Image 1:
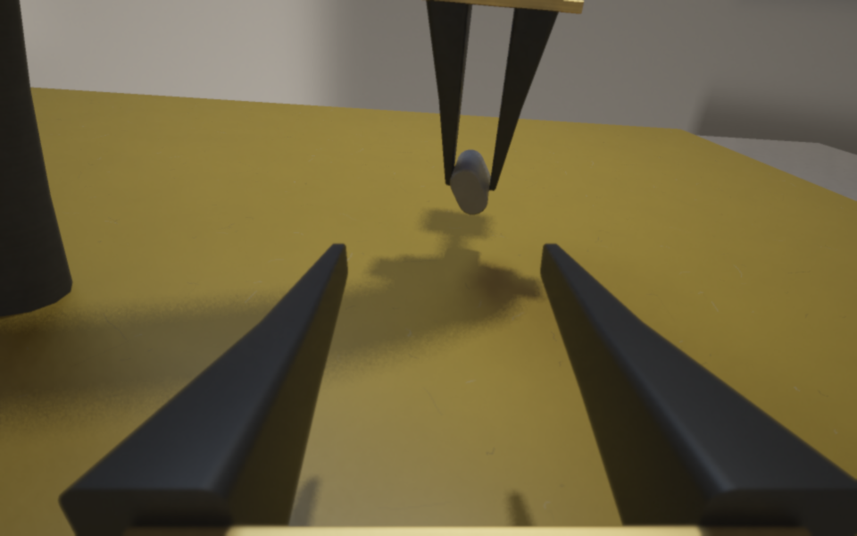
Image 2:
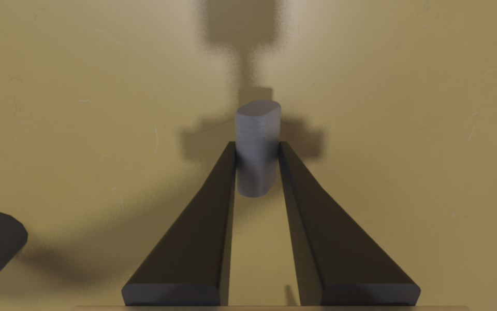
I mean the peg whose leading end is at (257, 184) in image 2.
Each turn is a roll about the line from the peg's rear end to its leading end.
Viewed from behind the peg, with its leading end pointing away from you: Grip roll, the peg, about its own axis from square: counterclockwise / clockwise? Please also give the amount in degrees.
31° clockwise
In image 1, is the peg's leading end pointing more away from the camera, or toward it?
Toward
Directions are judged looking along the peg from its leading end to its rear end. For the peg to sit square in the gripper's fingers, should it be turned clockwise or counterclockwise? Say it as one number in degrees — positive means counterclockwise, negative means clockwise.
-31
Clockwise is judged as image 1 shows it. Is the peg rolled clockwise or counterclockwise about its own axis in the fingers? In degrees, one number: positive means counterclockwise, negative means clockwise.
31
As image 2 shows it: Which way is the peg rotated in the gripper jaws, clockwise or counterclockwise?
Clockwise
